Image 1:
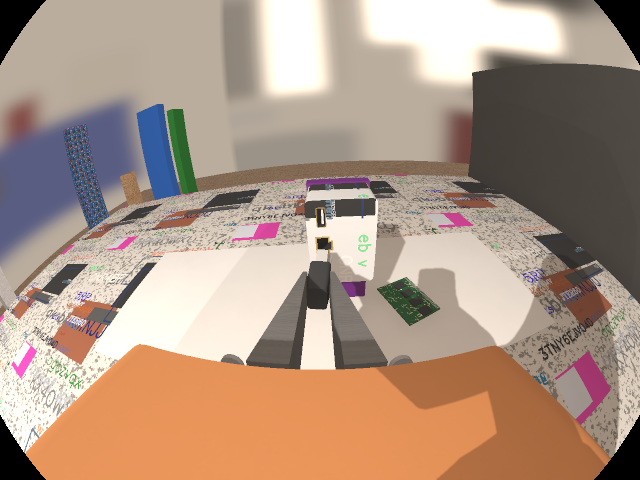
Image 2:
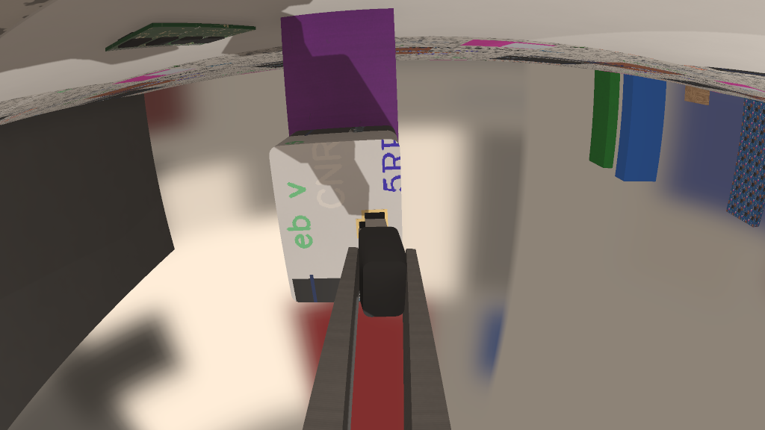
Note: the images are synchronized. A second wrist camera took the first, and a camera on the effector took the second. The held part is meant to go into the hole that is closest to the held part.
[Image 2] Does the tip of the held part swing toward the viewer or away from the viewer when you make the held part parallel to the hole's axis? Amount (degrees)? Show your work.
If it were straight, the held part would be seen about 25° from end-on
It's seen about 22° from end-on
Its rear end leans 25 - 22 = 3° toward the viewer, so its tip points away from the viewer
So: toward, 3°
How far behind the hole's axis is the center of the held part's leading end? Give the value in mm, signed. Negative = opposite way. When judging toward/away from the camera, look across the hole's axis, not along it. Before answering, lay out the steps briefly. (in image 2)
Image 2: tip at (374, 235), hole at (375, 227)
Image 1: tip at (322, 256), hole at (322, 246)
Let g be the gap along the axis, d the offset away from image 2's camera, and s the offset to the right in image 2
s ≈ -0.1 mm
In image 2 it looks 2.4 mm out along the axis: 0.4 g + 0.92 d = 2.4
In image 1 it looks 6.8 mm out along the axis: 0.52 g - 0.85 d + 0.01 s = 6.8
Solving: g = 10.1 mm, d = -1.8 mm
So: -1.8
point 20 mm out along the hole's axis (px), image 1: (322, 263)
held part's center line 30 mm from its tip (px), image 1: (318, 290)
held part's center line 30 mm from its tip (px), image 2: (382, 277)
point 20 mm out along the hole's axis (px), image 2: (374, 253)
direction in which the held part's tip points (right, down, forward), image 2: [-0.08, -0.32, 0.94]
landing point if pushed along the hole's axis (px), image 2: (375, 223)
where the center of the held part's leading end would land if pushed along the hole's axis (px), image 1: (323, 248)
